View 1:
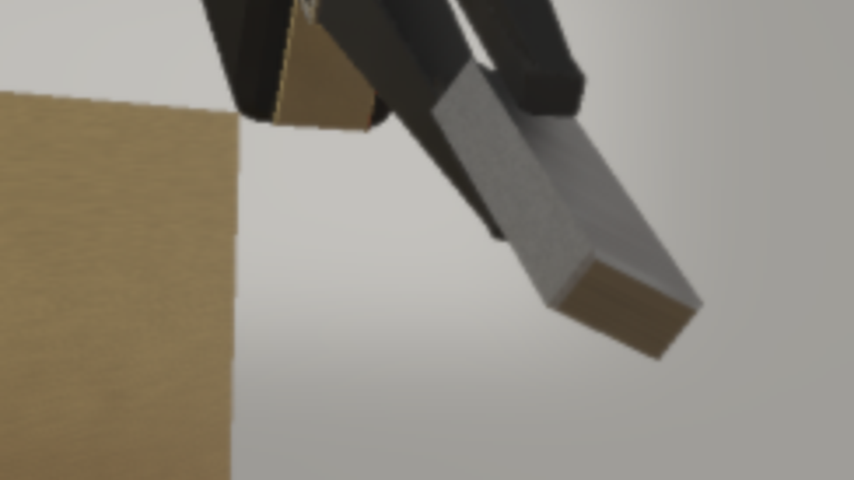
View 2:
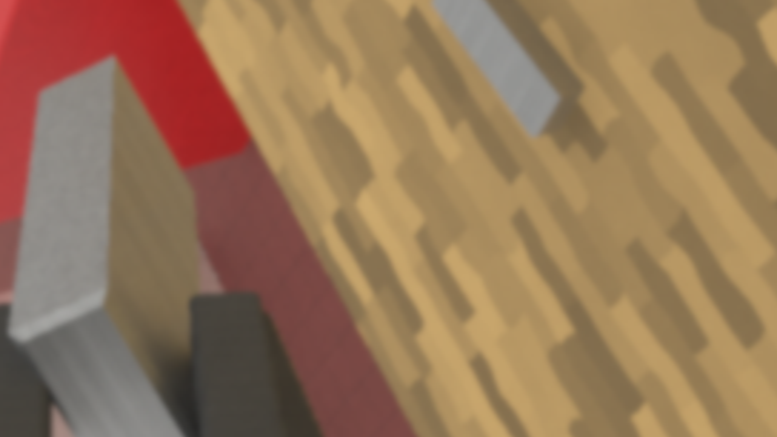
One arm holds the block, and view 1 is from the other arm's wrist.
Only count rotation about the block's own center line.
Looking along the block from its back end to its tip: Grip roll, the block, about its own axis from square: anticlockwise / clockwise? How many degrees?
anticlockwise, 25.4 degrees
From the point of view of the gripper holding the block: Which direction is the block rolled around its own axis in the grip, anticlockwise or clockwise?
anticlockwise
